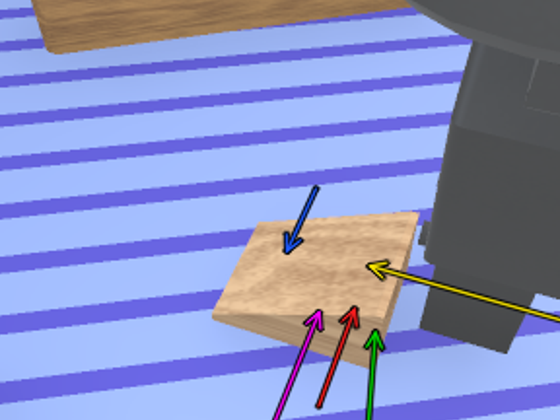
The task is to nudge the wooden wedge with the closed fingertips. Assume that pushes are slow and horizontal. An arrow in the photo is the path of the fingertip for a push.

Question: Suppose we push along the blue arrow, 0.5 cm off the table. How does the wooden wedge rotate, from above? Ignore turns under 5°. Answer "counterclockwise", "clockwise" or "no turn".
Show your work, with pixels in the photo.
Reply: The push goes from [316, 188] to [287, 251].
In the photo, it goes mostly down.
The center of mass is at [334, 282]. Projected to the push's height, it's at [333, 289].
The push's line passes left of the center of mass.
Pushing down, left of the center of mass, turns it counterclockwise.
Answer: counterclockwise
